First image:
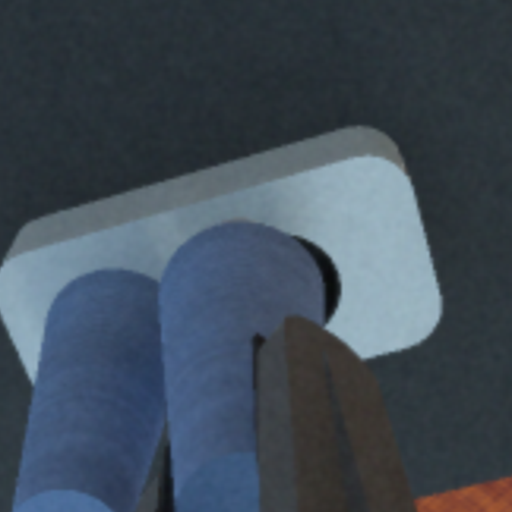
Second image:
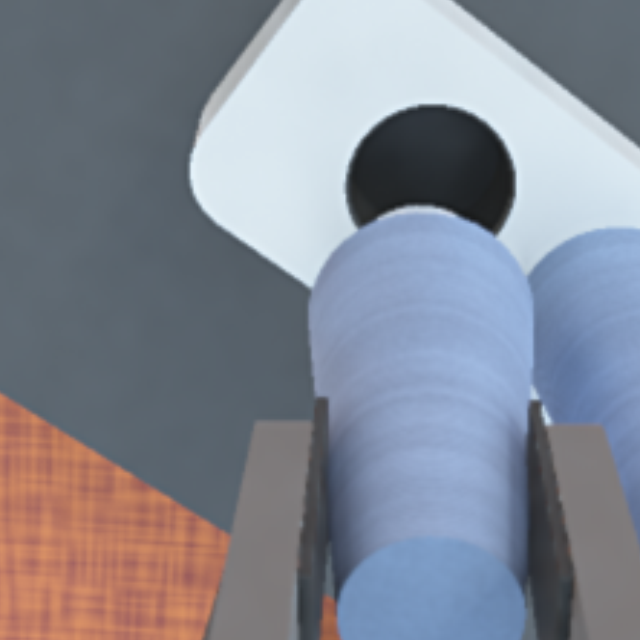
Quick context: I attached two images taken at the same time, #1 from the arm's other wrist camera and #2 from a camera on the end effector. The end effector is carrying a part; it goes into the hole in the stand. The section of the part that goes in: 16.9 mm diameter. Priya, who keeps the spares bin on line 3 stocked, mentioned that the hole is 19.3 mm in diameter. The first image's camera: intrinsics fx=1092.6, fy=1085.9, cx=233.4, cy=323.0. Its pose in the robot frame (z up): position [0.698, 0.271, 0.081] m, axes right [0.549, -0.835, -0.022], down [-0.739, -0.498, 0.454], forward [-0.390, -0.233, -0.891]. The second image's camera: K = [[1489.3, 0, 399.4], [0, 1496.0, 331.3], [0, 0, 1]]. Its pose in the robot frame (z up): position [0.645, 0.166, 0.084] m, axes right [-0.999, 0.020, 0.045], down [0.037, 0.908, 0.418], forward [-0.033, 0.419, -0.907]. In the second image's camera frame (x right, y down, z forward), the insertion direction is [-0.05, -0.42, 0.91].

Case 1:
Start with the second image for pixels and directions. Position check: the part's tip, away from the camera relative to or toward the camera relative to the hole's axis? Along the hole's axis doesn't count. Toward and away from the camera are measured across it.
Away
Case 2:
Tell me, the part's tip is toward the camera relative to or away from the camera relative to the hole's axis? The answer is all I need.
Away
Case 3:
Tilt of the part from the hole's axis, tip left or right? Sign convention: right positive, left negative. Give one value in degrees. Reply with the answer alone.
3
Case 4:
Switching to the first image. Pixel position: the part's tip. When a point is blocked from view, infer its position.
[240, 265]
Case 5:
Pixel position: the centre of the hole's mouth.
[279, 290]
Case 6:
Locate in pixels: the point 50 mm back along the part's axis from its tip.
[243, 419]
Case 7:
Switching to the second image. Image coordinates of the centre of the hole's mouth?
[430, 187]
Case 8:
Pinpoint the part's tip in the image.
[419, 270]
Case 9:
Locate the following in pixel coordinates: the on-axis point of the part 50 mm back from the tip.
[426, 486]
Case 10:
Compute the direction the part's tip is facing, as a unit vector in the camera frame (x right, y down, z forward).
[0.00, -0.42, 0.91]
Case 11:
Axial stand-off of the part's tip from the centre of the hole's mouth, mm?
4 mm
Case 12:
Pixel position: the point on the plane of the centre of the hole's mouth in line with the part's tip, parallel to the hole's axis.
[417, 257]
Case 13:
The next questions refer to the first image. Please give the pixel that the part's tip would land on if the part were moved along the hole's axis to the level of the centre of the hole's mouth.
[241, 255]
